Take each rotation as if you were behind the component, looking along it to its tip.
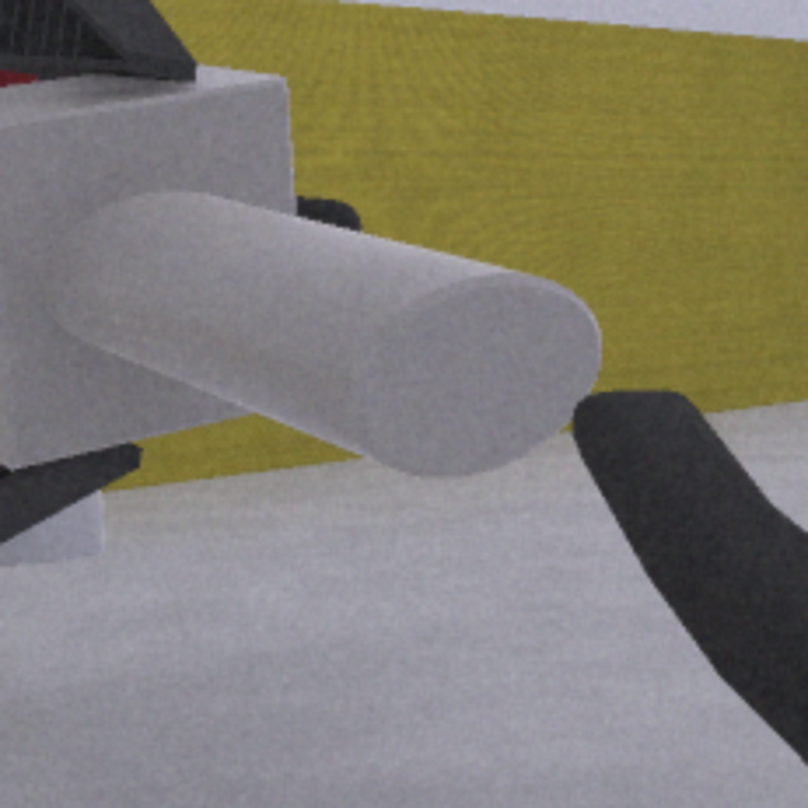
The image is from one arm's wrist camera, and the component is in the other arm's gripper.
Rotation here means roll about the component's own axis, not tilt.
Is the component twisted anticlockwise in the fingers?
No
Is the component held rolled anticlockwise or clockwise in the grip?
Clockwise
